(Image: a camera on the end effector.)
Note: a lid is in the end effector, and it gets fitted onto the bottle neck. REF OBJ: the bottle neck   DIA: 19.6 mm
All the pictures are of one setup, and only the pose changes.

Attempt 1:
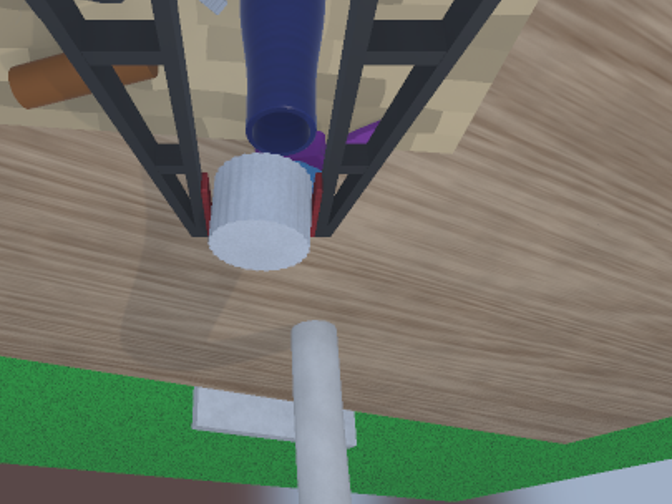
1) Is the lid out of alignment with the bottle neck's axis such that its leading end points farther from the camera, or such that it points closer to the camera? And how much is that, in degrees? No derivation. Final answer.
0 deg
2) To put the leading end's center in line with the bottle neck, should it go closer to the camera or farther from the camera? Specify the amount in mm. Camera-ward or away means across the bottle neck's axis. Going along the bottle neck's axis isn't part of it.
2 mm farther
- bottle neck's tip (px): x=281, y=133
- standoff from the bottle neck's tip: 18 mm

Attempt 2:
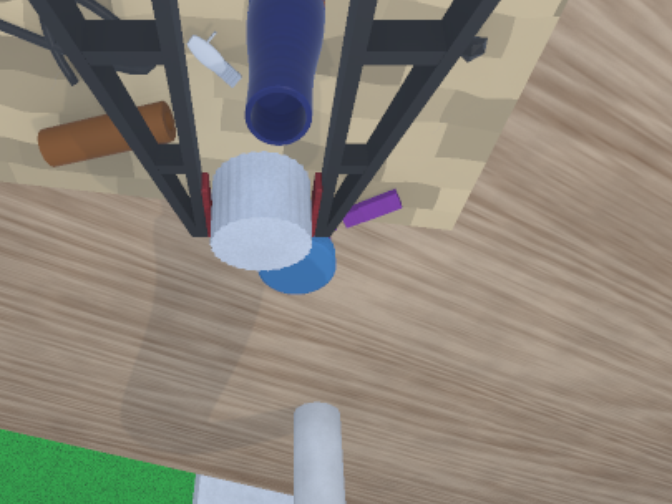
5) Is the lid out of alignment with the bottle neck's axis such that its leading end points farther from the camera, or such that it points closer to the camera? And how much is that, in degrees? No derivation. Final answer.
10 deg closer
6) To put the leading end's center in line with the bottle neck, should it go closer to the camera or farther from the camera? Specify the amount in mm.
0 mm
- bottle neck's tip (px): x=278, y=118
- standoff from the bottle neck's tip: 28 mm

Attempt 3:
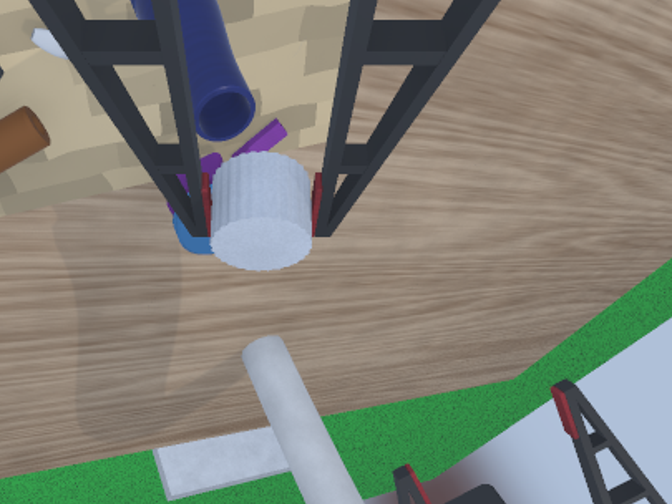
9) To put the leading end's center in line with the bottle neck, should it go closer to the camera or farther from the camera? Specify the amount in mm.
5 mm farther
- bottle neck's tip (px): x=224, y=116
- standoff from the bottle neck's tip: 32 mm

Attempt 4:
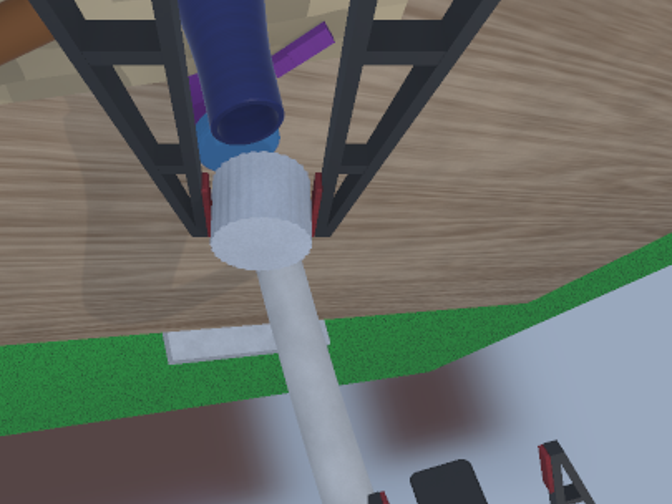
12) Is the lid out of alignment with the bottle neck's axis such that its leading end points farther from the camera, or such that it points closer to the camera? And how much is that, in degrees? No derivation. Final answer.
12 deg farther
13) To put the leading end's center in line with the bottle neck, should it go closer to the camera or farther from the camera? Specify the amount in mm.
5 mm closer
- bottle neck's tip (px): x=247, y=124
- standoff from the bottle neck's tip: 15 mm

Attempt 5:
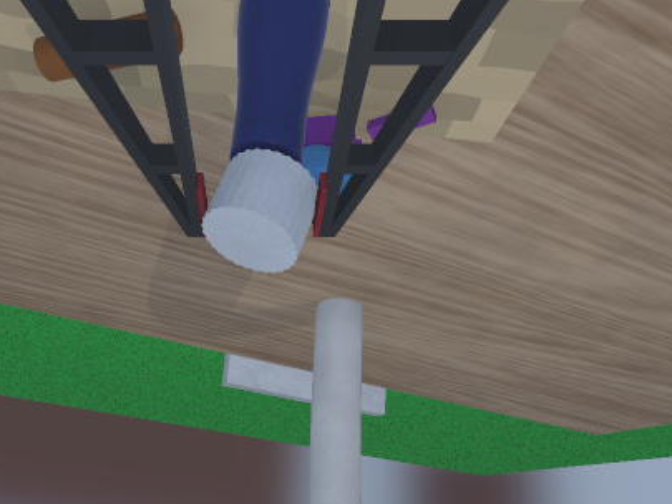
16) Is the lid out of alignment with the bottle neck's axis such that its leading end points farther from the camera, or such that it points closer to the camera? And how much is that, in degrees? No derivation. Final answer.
9 deg farther
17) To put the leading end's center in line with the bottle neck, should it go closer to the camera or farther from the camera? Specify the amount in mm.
2 mm farther
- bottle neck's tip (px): x=265, y=163
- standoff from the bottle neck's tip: 8 mm

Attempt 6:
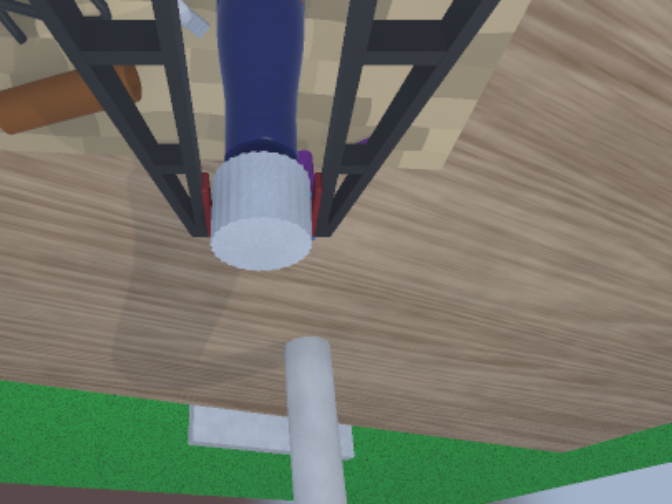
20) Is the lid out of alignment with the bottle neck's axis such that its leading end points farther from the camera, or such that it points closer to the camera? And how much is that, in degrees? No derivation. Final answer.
0 deg
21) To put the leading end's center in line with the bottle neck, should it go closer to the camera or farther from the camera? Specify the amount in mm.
0 mm
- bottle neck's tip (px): x=260, y=164
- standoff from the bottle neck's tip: 7 mm

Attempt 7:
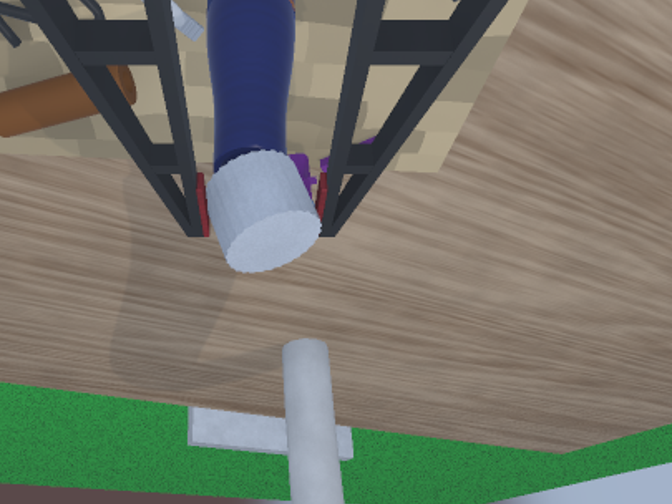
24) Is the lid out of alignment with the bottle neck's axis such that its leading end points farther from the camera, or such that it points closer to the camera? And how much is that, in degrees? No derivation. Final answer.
1 deg farther
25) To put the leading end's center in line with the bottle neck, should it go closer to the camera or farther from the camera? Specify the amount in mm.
0 mm
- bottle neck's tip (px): x=250, y=171
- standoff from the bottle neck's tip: 4 mm

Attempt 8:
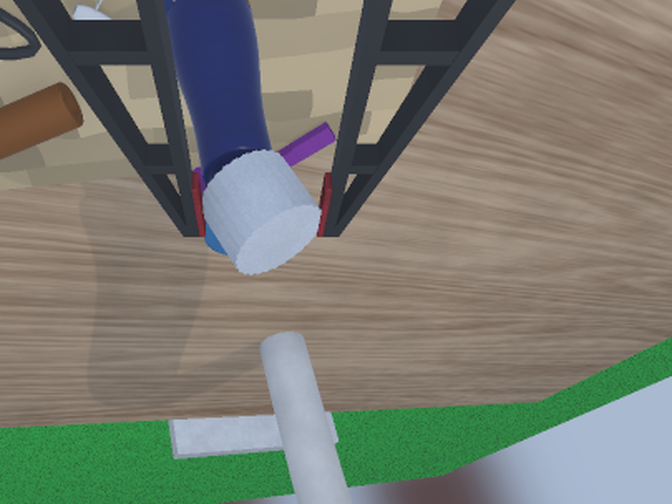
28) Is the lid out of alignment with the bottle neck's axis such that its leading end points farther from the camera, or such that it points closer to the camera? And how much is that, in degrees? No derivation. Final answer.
2 deg closer
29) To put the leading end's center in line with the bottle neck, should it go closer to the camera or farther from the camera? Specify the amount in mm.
0 mm
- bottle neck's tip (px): x=239, y=174
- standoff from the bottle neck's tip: 4 mm
